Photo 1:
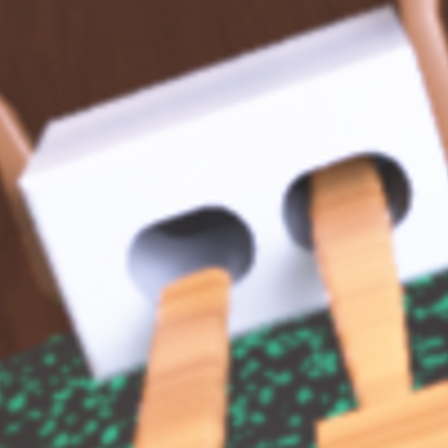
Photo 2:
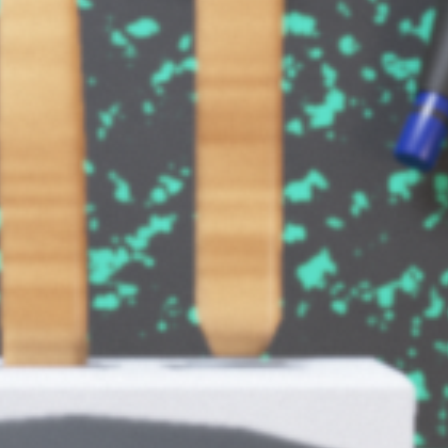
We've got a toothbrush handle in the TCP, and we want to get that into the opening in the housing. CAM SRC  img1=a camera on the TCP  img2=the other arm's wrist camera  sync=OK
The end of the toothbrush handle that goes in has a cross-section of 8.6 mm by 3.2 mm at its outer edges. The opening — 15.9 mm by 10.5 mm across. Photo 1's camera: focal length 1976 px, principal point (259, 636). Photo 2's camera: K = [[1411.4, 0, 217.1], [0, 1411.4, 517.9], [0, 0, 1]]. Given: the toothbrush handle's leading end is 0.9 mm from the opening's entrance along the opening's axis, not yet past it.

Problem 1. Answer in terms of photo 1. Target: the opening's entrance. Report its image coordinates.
(190, 255)

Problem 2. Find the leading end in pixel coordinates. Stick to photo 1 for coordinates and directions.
(196, 281)

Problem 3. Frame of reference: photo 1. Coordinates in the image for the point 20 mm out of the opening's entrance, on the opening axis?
(185, 299)

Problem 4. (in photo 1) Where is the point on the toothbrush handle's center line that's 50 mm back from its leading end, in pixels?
(182, 413)

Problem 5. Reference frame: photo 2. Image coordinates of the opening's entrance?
(236, 366)

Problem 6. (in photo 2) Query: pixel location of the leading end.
(238, 356)

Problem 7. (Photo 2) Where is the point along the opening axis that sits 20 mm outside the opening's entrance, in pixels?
(236, 164)

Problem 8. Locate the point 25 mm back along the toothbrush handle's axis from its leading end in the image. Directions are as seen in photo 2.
(239, 106)

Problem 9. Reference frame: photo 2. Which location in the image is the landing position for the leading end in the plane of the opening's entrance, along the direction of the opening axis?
(238, 364)

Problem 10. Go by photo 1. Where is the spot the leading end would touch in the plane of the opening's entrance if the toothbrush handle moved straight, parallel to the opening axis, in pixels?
(196, 279)

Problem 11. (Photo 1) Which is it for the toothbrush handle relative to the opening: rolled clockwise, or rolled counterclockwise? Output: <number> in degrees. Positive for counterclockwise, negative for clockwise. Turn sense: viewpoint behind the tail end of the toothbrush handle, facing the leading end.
0

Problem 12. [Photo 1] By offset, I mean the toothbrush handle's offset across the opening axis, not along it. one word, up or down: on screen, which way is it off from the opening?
down

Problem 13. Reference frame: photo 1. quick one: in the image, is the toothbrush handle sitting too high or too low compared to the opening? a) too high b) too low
b

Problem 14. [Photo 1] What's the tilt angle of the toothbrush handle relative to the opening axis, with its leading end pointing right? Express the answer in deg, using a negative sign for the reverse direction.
0

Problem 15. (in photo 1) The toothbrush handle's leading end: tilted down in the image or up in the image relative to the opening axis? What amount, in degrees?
0 degrees

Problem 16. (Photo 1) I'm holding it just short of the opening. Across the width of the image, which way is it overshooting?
To the right.

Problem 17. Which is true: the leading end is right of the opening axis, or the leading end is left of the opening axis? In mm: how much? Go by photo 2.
0 mm
